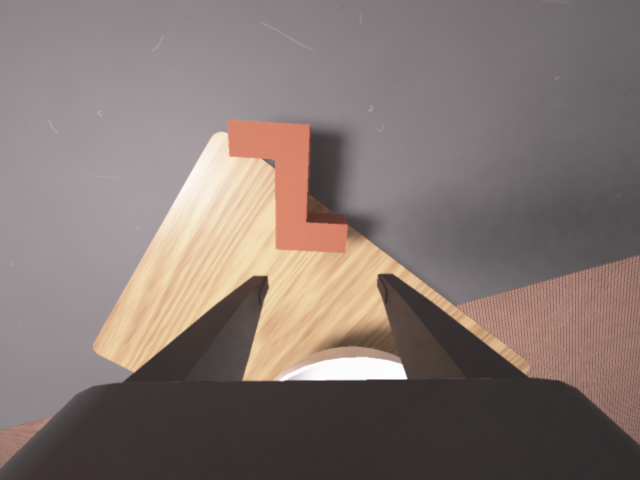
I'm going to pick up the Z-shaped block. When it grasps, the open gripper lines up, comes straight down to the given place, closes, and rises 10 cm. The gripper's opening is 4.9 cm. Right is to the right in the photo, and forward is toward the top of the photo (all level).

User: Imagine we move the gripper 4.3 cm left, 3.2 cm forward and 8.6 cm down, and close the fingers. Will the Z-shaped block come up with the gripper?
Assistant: No.

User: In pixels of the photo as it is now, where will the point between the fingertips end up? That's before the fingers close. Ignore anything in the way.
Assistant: (263, 186)

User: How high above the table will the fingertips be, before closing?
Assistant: 1.0 cm
